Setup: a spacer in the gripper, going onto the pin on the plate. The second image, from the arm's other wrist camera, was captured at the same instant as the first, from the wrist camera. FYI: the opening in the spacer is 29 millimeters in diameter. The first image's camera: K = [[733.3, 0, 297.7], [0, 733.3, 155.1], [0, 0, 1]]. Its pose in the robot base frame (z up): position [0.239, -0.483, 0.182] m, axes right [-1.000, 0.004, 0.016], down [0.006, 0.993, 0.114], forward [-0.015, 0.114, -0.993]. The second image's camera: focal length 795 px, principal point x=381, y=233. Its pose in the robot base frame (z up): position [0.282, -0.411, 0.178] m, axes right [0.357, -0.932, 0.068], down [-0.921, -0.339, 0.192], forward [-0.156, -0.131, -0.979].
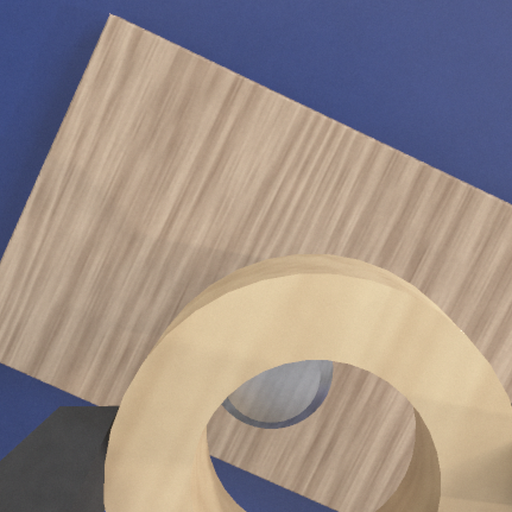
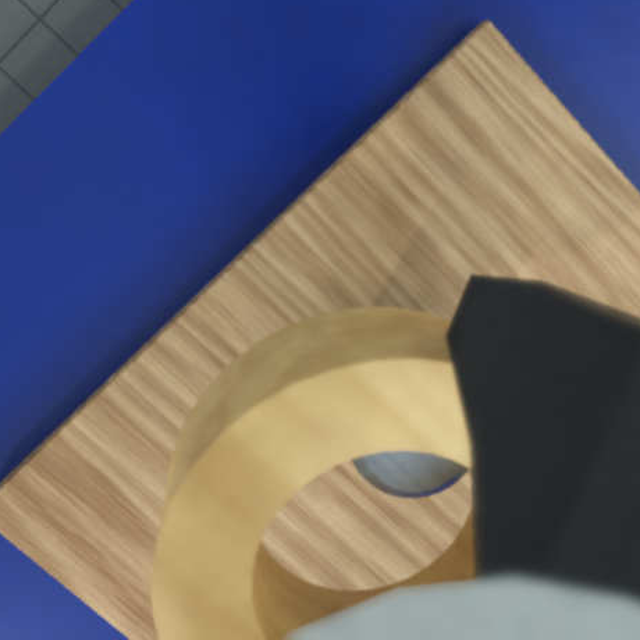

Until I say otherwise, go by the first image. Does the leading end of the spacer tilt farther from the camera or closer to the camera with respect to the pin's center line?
farther
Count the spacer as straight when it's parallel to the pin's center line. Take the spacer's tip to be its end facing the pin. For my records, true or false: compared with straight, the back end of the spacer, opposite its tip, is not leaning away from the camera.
True
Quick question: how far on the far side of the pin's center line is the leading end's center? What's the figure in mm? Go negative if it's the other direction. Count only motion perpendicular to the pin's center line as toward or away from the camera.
5.4
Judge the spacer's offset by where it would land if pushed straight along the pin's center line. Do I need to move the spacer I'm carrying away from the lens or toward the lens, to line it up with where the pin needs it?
I need to move it toward the lens.
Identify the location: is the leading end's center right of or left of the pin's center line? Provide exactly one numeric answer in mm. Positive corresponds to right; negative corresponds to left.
5.6
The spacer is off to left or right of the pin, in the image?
Right
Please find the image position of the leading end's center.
x=311, y=429
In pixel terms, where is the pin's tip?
x=271, y=375
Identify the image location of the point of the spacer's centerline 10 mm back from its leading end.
x=314, y=460
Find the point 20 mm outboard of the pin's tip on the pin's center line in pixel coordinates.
x=267, y=445
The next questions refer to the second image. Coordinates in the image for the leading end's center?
x=365, y=490
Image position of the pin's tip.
x=416, y=443
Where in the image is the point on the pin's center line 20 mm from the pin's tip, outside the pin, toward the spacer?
x=436, y=526
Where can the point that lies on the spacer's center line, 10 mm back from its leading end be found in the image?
x=378, y=537
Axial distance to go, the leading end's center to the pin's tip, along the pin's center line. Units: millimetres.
5.8 mm
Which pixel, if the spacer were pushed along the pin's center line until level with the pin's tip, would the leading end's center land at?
x=363, y=468
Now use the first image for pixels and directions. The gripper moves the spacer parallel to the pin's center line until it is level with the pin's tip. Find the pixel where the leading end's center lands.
x=310, y=410
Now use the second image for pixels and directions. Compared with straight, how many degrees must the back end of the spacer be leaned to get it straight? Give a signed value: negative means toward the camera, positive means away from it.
-3°
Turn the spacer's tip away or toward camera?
away
